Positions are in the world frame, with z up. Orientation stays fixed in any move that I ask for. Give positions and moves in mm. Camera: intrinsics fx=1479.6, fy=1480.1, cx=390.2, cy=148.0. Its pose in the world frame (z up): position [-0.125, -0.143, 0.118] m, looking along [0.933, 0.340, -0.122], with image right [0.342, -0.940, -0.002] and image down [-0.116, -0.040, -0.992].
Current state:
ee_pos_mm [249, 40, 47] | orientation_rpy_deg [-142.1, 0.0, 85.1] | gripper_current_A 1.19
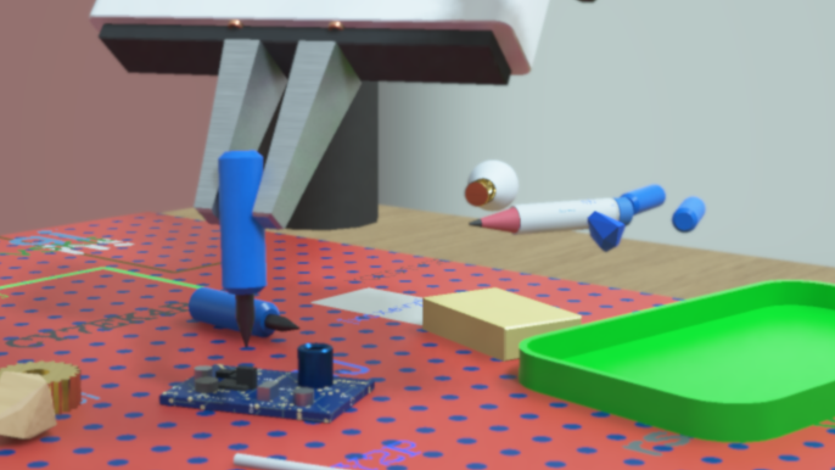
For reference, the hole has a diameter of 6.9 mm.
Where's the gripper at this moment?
[249, 40, 47]

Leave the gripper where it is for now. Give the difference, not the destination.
[0, 0, 0]
